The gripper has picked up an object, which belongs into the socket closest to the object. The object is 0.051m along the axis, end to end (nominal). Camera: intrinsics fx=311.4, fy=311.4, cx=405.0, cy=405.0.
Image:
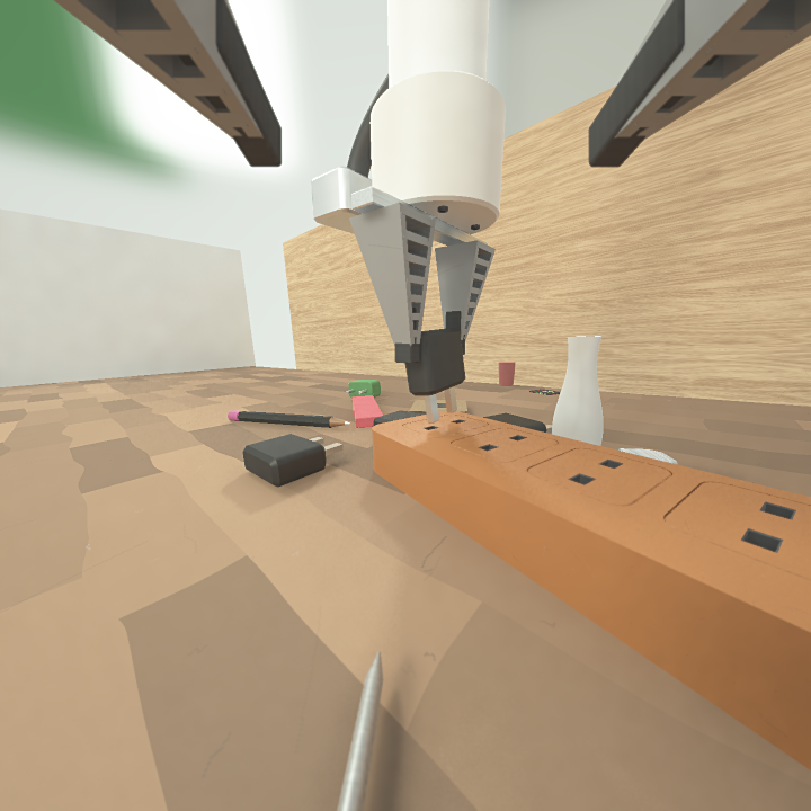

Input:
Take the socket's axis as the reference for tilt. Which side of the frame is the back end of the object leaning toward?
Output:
Left

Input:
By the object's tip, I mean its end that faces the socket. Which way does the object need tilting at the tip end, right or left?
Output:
Left

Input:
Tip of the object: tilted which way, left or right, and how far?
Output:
7.1° to the right
